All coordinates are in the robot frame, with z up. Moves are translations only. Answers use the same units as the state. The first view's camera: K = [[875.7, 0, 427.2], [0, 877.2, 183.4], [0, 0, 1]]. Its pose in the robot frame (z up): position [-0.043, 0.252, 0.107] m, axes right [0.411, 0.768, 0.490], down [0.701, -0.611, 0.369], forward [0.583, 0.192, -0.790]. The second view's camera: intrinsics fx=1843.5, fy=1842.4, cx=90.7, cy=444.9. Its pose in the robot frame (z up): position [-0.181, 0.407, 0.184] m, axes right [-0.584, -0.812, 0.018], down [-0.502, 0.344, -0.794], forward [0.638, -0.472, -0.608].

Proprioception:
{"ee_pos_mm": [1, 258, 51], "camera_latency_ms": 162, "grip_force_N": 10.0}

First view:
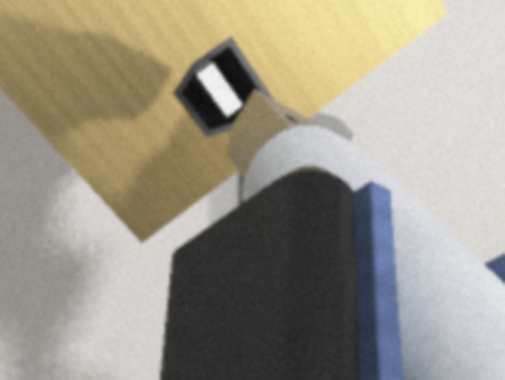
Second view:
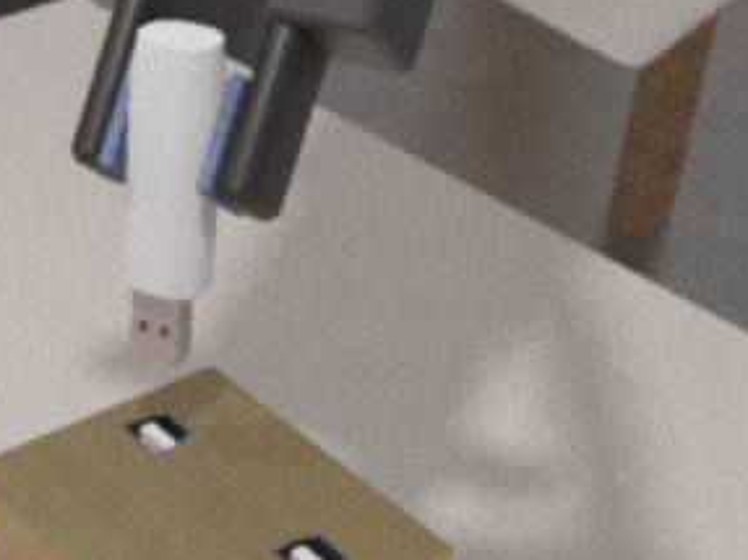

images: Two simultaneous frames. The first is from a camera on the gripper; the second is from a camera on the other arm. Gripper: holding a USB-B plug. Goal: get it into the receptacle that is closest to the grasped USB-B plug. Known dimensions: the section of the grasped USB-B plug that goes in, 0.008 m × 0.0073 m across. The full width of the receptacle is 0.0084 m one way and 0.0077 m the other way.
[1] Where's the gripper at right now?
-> [1, 258, 51]

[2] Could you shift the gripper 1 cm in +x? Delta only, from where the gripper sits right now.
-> [10, 0, 0]

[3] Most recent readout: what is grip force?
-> 10.0 N

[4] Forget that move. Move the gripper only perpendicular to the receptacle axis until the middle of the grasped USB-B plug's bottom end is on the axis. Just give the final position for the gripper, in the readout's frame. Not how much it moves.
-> [1, 258, 51]
